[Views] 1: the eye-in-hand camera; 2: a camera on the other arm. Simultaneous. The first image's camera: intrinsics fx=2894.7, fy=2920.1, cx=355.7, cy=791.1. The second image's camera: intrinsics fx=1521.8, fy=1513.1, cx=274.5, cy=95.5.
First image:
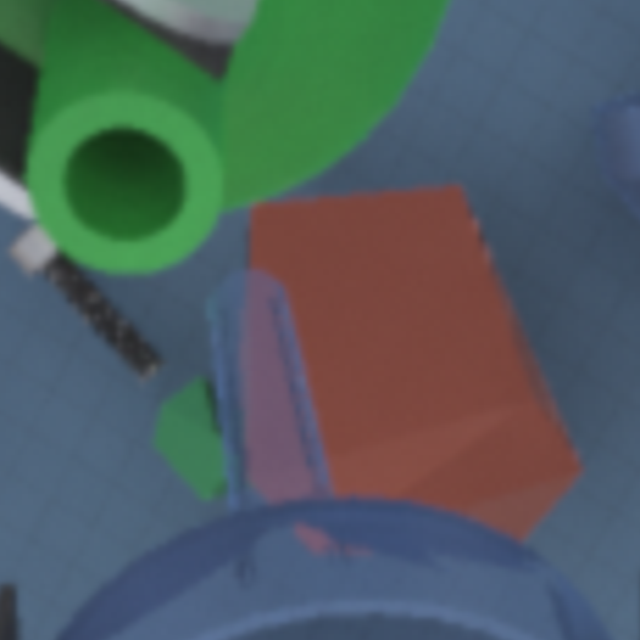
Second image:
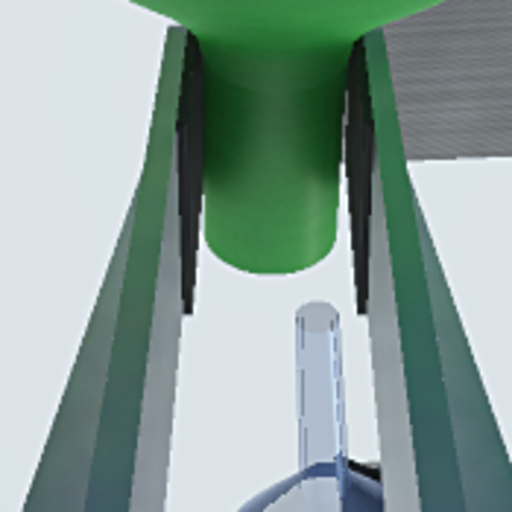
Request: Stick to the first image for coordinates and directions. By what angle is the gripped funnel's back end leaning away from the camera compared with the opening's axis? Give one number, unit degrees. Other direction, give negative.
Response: -2
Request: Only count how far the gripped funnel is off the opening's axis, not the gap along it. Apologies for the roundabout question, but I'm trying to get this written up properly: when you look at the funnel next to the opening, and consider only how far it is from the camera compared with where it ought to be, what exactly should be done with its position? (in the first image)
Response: Move it farther from the camera
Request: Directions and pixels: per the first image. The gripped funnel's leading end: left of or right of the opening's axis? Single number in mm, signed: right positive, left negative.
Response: 9.6
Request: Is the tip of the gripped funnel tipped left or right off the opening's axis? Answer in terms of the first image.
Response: Left
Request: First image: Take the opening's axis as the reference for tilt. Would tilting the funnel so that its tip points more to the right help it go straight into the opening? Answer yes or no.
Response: yes
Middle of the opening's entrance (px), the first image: (124, 184)
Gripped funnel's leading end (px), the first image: (247, 305)
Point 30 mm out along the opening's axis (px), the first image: (106, 386)
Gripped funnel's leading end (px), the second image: (317, 317)
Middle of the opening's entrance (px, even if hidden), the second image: (270, 230)
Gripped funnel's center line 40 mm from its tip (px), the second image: (325, 508)
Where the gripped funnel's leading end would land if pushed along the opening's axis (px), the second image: (324, 190)
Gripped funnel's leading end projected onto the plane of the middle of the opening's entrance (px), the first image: (250, 172)
